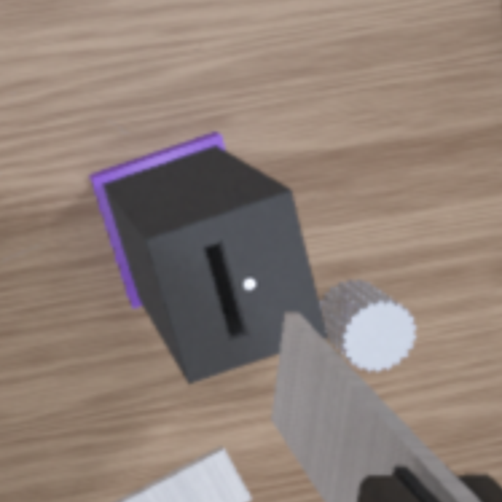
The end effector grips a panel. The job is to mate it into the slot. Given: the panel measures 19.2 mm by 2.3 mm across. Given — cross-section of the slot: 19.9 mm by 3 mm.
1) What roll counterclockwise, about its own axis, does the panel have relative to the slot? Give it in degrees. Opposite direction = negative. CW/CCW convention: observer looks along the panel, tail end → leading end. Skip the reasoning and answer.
-21
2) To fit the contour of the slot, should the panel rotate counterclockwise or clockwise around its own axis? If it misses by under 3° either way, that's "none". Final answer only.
Counterclockwise
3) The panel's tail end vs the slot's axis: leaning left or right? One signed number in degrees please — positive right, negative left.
-2
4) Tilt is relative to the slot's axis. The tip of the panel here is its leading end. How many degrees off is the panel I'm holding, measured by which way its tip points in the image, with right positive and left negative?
2°
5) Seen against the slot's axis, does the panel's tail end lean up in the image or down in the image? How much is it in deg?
0°
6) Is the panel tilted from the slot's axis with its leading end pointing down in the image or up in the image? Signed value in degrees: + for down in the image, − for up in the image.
0
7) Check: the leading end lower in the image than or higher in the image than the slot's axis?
Lower
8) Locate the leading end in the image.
(284, 367)
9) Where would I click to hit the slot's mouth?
(225, 291)
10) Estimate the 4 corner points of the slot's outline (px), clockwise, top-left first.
(205, 248), (220, 243), (244, 332), (230, 337)
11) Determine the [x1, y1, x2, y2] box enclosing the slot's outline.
[205, 243, 244, 337]
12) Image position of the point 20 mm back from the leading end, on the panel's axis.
(332, 429)
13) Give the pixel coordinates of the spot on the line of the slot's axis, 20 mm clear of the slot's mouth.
(261, 331)
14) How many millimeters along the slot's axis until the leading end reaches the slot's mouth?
29.5 mm
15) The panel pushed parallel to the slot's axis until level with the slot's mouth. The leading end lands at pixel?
(227, 302)
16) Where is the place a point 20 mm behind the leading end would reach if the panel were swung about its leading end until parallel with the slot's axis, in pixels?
(338, 429)
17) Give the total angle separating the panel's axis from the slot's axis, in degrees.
2
